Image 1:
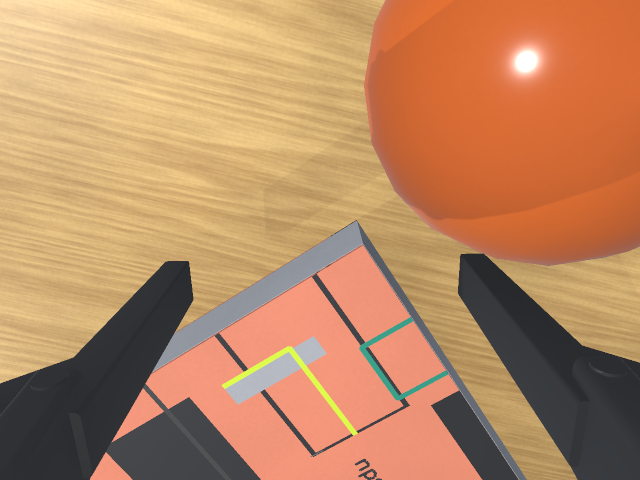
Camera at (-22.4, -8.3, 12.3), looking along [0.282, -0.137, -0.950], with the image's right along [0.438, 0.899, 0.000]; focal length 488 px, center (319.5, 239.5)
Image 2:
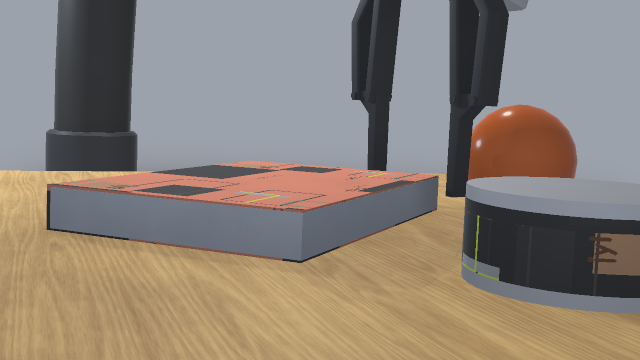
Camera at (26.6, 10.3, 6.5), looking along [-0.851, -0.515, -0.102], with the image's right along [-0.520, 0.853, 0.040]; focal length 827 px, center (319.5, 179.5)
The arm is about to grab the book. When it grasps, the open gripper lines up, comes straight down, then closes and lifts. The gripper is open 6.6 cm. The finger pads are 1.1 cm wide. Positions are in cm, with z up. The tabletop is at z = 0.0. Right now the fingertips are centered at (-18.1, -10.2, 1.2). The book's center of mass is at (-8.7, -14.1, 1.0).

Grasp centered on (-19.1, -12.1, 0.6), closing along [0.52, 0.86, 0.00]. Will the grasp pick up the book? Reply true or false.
false

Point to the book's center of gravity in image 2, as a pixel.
(269, 198)
